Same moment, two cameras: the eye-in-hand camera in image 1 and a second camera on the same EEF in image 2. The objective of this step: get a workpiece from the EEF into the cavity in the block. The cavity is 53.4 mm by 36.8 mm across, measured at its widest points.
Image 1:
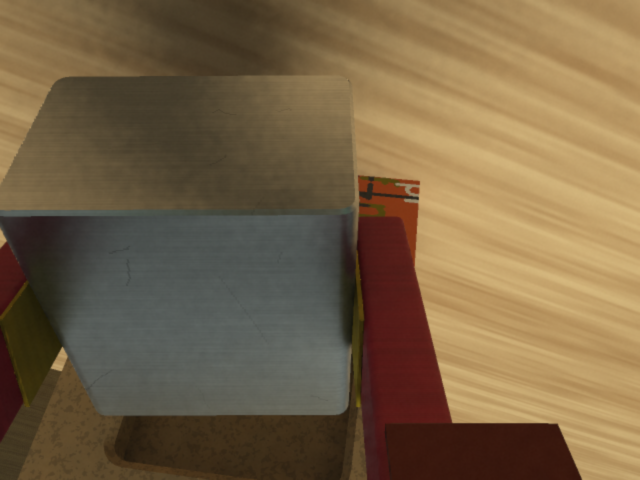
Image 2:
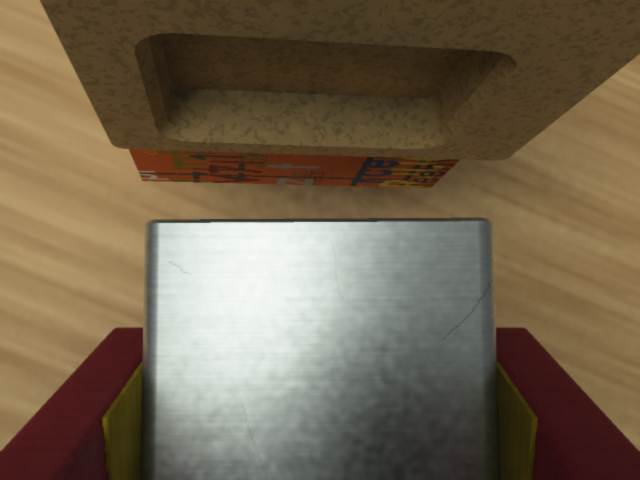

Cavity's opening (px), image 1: [239, 394]
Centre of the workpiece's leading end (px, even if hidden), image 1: [229, 344]
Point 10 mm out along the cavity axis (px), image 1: [233, 377]
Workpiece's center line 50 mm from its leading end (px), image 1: [194, 163]
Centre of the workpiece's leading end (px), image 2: [319, 230]
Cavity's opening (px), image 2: [318, 103]
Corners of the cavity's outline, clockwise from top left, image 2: [144, 38], [513, 59], [435, 146], [169, 137]
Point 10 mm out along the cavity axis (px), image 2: [319, 158]
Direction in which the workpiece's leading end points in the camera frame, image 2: [-0.01, -1.00, 0.09]
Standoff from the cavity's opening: 22 mm
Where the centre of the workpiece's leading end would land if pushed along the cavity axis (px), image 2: [316, 108]
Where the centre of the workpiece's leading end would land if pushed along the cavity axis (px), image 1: [241, 385]

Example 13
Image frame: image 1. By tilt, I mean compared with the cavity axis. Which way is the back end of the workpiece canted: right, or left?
It's canted right.

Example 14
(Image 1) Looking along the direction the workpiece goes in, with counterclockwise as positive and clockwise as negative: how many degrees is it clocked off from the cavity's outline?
8.0°

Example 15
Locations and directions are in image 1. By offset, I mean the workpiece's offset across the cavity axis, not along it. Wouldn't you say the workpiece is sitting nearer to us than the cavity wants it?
No

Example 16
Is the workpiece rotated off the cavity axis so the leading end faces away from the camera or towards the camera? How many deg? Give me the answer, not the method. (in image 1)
Towards, 6.7 deg

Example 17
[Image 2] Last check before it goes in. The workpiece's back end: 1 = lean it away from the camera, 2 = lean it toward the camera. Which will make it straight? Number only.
2

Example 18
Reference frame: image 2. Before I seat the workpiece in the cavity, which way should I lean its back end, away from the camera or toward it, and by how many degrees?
Toward the camera, by 7.3 degrees.

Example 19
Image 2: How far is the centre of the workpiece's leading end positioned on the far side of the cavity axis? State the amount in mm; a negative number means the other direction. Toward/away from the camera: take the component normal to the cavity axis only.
2

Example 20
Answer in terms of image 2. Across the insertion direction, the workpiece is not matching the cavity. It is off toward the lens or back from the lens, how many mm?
Back from the lens, 2 mm.
